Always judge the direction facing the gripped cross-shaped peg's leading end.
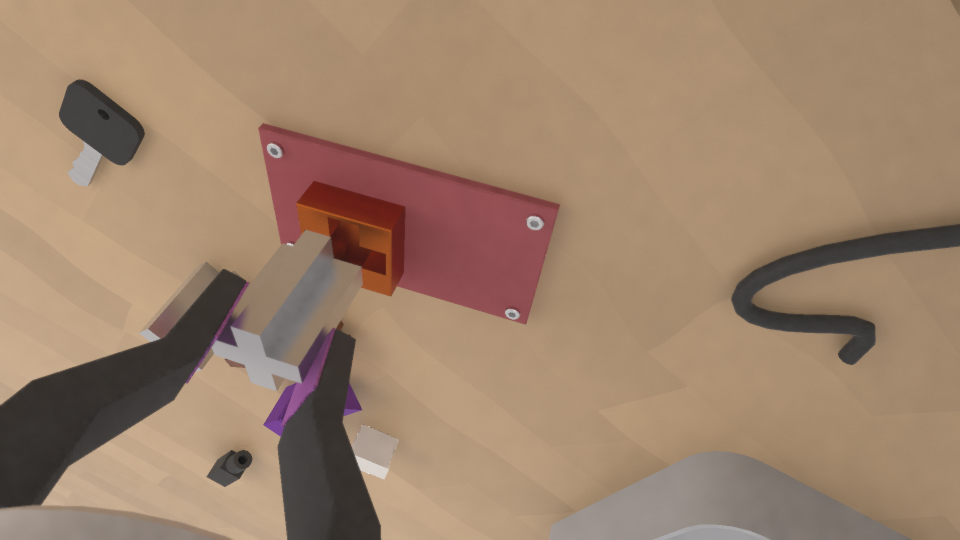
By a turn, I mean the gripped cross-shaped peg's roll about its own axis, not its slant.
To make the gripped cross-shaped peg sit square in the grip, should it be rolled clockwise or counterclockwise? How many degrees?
Counterclockwise, 31°
